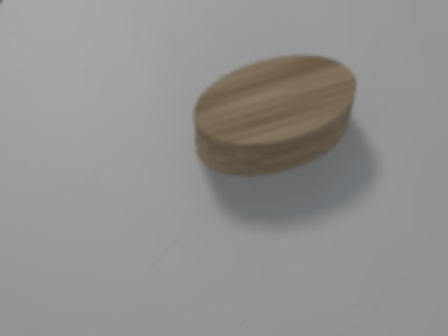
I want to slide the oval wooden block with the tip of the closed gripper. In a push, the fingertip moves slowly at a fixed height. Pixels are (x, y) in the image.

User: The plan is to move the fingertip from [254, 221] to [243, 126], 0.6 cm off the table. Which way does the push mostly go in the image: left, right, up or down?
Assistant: up

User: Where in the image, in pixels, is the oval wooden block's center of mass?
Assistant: [274, 115]

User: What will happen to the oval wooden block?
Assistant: It slides, and turns clockwise by about 35° (seen from above).
